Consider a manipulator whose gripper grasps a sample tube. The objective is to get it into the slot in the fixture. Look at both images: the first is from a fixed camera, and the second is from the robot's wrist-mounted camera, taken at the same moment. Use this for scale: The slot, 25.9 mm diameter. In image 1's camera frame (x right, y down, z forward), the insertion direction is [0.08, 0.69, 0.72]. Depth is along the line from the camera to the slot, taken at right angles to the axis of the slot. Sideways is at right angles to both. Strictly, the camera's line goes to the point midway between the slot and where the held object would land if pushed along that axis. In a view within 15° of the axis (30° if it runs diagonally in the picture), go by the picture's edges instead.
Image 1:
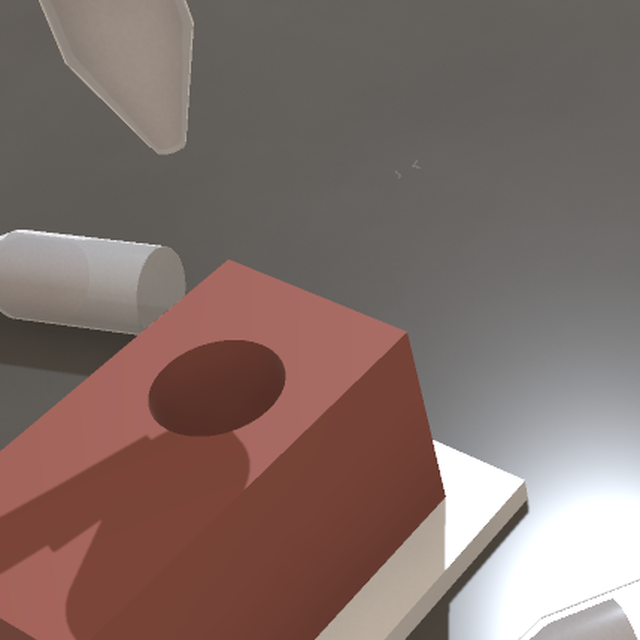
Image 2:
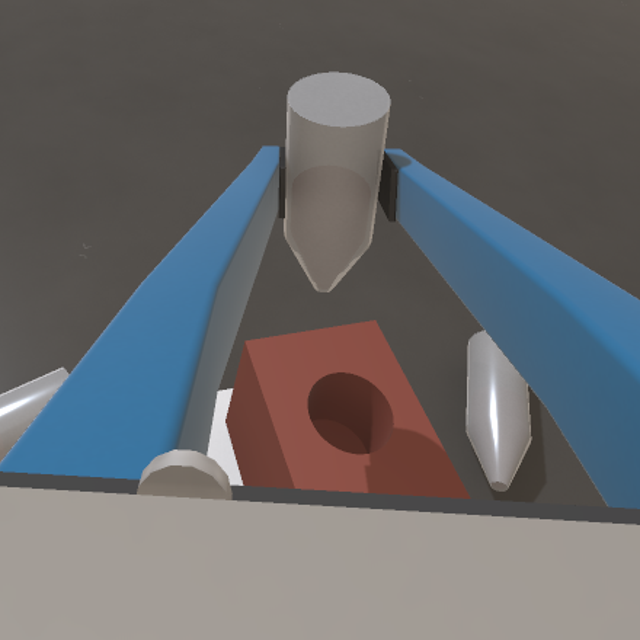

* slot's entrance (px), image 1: [217, 386]
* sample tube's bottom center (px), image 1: [170, 146]
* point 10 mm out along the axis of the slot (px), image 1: [202, 347]
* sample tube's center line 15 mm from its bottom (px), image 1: [140, 68]
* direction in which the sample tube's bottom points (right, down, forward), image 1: [0.18, 0.77, 0.61]
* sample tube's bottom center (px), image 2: [323, 284]
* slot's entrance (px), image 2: [350, 411]
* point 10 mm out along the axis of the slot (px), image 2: [359, 392]
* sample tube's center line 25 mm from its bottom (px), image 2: [328, 216]
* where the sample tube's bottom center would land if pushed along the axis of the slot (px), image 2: [294, 370]
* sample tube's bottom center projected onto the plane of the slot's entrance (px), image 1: [228, 316]
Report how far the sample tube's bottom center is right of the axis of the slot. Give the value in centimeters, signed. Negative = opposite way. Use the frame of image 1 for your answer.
+0.7
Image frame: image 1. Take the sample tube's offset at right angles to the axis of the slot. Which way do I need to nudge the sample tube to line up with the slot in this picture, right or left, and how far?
Left, 7 mm
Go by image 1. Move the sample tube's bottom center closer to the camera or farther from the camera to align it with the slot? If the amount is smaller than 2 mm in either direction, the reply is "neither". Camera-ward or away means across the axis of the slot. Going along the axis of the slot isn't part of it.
closer
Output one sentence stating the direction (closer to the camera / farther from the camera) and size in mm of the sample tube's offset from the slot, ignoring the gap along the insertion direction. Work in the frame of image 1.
The sample tube is 19 mm farther from the camera.
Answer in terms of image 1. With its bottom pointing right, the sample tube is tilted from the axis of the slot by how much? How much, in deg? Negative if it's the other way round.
+2
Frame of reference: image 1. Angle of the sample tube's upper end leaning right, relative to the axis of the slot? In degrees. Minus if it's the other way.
-2
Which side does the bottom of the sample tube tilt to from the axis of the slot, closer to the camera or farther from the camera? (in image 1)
closer
